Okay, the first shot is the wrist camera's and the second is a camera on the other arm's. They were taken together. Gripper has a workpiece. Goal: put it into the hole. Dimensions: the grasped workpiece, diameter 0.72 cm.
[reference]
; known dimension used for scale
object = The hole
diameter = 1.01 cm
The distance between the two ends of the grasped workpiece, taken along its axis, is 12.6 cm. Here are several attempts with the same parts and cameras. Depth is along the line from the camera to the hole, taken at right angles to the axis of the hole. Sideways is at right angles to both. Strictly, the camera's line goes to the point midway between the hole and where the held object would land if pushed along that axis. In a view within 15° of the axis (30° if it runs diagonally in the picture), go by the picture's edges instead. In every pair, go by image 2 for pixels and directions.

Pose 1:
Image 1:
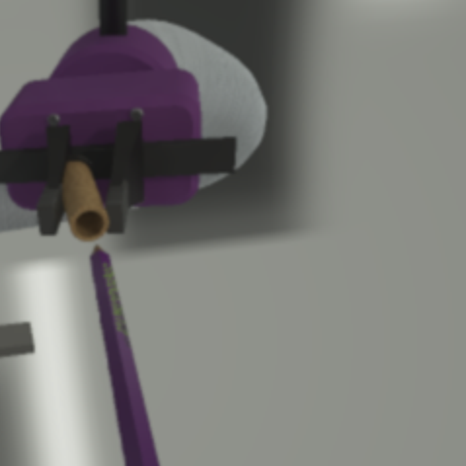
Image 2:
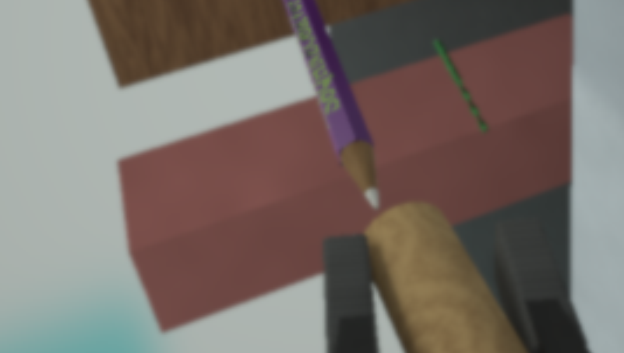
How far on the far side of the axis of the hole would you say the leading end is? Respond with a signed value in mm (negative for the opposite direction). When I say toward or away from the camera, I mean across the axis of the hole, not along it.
+2.5

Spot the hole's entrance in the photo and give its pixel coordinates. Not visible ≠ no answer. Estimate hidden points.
(403, 236)

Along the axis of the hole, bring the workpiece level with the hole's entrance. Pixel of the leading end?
(399, 251)

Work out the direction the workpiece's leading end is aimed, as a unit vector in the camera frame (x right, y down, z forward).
[0.22, 0.55, -0.81]

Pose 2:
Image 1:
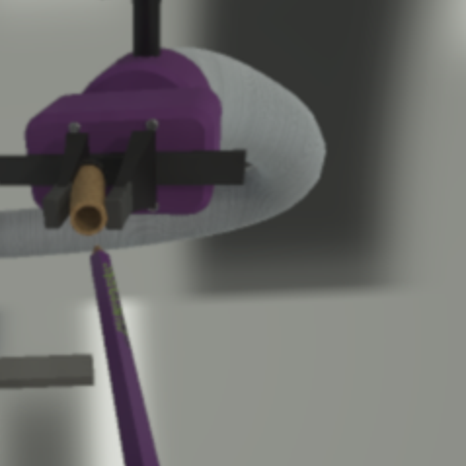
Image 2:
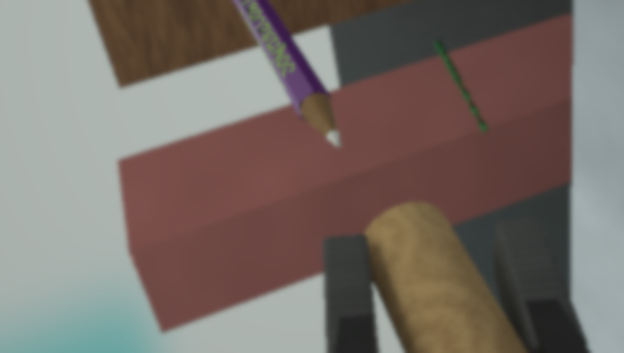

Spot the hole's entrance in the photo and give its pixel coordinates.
(403, 236)

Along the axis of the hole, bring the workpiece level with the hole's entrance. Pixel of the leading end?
(386, 241)

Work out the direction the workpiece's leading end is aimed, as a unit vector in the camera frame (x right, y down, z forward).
[0.33, 0.46, -0.82]

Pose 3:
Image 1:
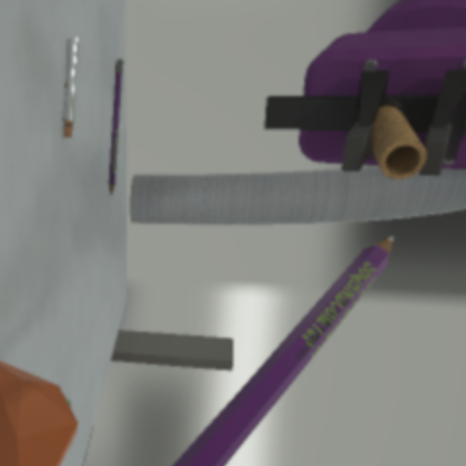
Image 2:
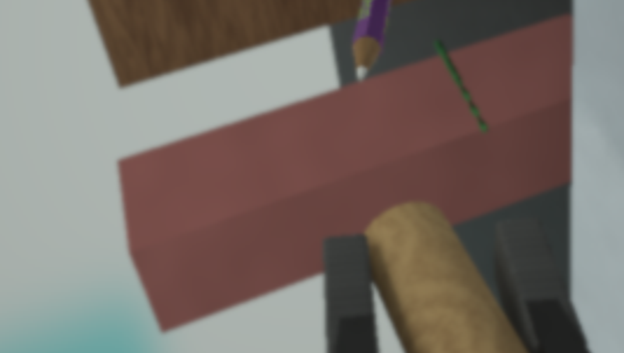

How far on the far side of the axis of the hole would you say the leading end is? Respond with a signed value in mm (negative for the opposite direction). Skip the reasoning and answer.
+8.4

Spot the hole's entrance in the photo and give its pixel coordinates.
(403, 236)

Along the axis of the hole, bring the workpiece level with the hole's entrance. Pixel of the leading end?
(461, 246)

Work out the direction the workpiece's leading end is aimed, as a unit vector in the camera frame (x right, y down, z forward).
[-0.16, 0.50, -0.85]

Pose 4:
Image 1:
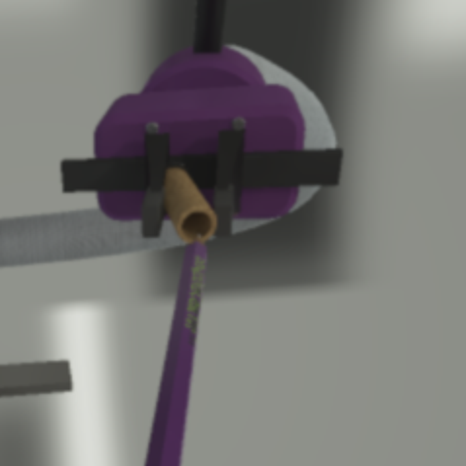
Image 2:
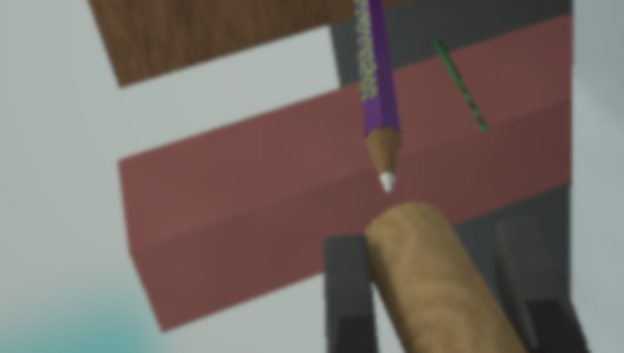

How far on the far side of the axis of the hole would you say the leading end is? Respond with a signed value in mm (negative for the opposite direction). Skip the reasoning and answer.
0.0

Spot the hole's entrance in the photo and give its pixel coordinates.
(403, 236)

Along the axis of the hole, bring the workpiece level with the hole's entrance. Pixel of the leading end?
(411, 232)

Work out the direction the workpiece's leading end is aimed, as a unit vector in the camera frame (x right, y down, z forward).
[0.00, 0.51, -0.86]
